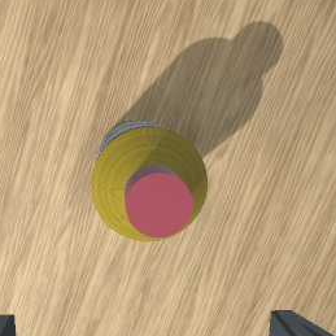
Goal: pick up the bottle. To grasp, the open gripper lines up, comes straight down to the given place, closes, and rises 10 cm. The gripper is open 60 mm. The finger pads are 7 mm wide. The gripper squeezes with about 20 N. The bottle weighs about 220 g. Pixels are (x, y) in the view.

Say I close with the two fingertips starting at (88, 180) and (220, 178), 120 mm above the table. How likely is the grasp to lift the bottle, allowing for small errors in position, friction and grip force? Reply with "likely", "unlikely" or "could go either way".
could go either way
